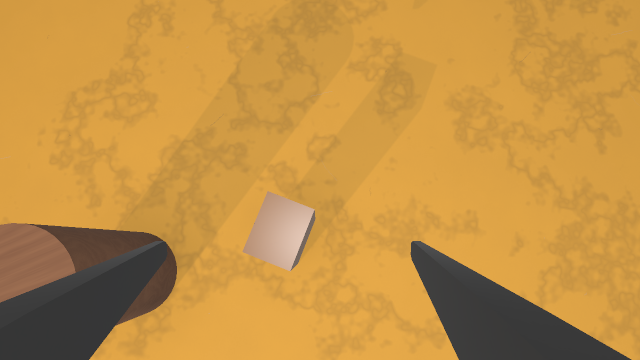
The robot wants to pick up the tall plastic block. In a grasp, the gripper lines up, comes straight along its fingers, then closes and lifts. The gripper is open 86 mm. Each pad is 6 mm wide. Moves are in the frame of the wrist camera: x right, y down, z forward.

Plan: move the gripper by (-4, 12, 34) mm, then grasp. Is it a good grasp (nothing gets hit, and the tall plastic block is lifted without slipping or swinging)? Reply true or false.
false

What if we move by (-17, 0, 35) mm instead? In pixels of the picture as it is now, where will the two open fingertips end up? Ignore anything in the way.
(161, 234) and (354, 234)

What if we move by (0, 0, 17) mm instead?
(184, 240) and (400, 240)

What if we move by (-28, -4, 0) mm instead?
(88, 236) and (332, 236)

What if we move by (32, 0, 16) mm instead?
(264, 241) and (482, 241)

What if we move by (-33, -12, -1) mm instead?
(71, 215) and (316, 215)

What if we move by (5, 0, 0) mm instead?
(181, 248) and (425, 248)

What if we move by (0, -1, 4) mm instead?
(171, 243) and (408, 243)

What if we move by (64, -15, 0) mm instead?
(347, 206) and (590, 207)
